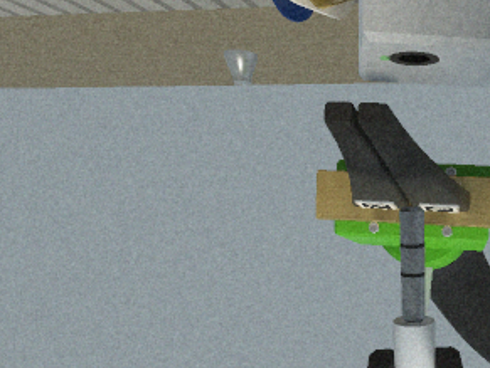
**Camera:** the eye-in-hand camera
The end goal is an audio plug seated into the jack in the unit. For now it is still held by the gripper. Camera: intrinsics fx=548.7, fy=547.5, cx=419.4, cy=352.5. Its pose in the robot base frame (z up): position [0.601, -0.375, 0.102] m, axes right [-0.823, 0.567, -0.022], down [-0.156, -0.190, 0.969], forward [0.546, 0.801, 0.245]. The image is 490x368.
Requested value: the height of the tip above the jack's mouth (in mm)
30 mm
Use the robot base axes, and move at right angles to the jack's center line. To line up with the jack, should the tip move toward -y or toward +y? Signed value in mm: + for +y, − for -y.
-12
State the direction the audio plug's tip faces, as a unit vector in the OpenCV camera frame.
[-0.01, -0.94, -0.35]
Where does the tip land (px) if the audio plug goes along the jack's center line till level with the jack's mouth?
(414, 76)
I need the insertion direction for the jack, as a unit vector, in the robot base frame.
[0.00, 0.00, -1.00]
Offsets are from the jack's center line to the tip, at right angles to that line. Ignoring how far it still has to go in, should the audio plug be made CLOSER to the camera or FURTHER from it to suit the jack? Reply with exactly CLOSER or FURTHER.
CLOSER
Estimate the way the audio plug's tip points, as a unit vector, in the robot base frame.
[-0.03, -0.11, -0.99]
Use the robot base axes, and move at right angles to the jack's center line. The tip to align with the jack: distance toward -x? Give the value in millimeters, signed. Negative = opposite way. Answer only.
+9
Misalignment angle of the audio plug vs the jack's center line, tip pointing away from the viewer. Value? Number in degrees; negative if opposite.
-6
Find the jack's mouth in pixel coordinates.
(414, 58)
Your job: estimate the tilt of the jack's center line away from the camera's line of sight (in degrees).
76°
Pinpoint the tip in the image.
(411, 206)
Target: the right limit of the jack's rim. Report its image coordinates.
(430, 59)
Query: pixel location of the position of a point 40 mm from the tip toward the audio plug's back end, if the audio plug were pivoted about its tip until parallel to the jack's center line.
(409, 359)
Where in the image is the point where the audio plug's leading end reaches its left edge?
(402, 206)
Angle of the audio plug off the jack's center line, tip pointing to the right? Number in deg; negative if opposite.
-2
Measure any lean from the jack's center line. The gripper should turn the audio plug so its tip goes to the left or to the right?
So the tip goes to the right.
